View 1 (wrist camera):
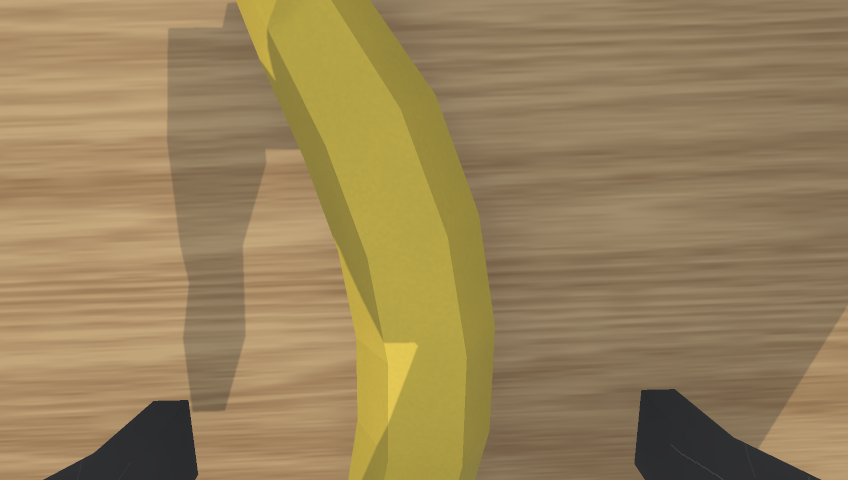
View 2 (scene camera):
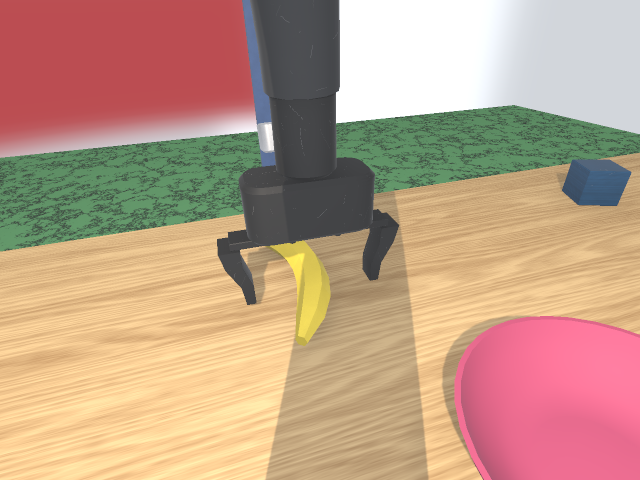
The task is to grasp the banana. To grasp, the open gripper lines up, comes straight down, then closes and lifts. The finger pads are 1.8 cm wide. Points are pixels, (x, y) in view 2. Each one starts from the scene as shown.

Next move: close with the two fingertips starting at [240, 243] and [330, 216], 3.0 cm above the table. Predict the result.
The fingers miss it, and close on air.

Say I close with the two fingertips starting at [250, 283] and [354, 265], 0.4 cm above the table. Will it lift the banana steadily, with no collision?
Yes

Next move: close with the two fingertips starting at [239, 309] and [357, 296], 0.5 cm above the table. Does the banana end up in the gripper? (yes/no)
yes

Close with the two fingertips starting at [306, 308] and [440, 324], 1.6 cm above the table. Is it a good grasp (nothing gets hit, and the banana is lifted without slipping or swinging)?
No

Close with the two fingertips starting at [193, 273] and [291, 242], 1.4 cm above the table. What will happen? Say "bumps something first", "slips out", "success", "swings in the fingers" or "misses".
bumps something first

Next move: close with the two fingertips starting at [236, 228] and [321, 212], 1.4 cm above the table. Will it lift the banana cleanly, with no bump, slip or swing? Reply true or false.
false

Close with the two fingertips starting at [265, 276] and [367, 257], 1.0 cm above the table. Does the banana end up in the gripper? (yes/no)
yes

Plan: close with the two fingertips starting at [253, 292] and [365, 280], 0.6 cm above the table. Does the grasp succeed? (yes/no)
yes

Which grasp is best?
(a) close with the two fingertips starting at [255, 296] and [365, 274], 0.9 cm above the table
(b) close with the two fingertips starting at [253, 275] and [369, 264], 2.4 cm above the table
(a)
